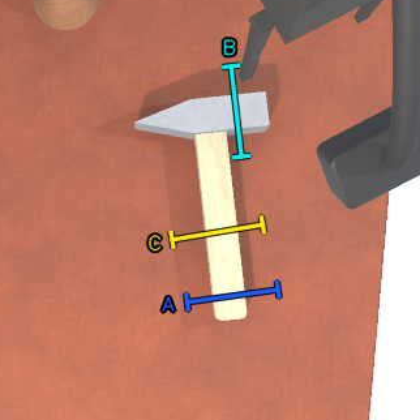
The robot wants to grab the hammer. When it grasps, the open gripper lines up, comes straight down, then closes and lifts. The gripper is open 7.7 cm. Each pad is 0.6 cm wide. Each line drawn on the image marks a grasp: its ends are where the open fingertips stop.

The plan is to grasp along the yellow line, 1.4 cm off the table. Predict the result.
It swings in the fingers, since they grip too far from its center of mass.
